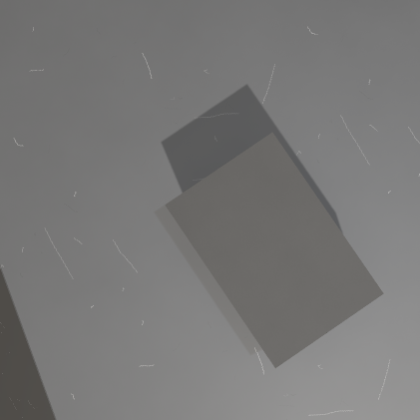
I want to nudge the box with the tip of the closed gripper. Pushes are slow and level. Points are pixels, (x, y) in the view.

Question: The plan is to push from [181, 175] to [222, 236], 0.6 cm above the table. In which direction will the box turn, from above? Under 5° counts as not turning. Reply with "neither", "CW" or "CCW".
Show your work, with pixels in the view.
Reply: In the view, it goes mostly down.
The center of mass is at [275, 249].
The push's line passes left of the center of mass.
Pushing down, left of the center of mass, turns it counterclockwise.
Answer: CCW
